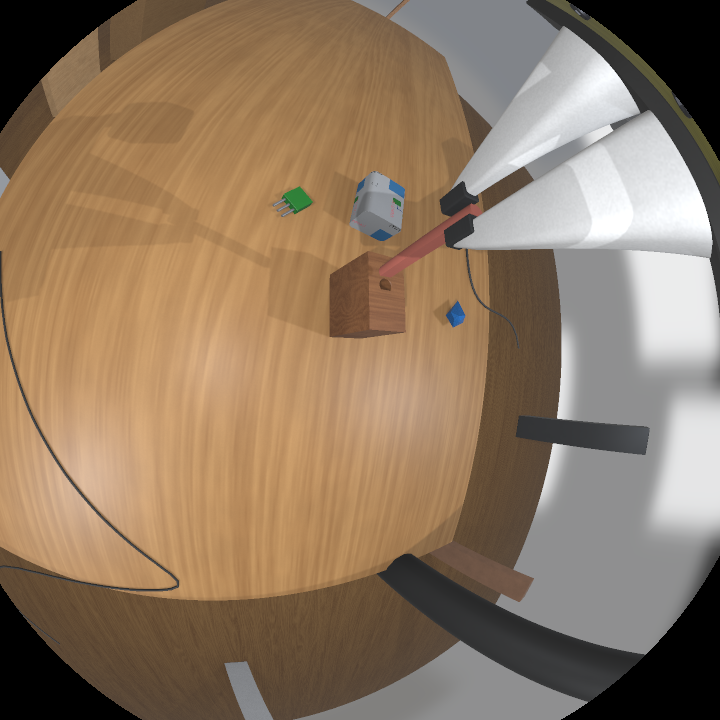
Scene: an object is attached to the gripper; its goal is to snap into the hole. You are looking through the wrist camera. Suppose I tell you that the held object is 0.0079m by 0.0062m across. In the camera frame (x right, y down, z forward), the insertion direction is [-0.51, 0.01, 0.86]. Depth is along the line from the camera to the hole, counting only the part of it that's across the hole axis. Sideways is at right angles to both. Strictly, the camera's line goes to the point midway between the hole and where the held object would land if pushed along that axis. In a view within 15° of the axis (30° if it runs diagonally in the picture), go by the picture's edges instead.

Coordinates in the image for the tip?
(385, 272)
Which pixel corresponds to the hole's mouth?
(385, 285)
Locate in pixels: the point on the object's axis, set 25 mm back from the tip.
(415, 252)
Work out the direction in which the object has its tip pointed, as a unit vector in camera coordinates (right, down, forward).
[-0.44, 0.12, 0.89]
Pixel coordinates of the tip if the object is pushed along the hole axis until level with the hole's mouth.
(377, 276)
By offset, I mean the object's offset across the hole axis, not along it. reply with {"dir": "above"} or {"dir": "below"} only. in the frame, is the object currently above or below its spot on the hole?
{"dir": "above"}
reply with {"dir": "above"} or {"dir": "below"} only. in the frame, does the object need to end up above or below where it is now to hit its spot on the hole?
{"dir": "below"}
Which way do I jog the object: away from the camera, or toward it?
away
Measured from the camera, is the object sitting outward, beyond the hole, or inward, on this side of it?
Inward
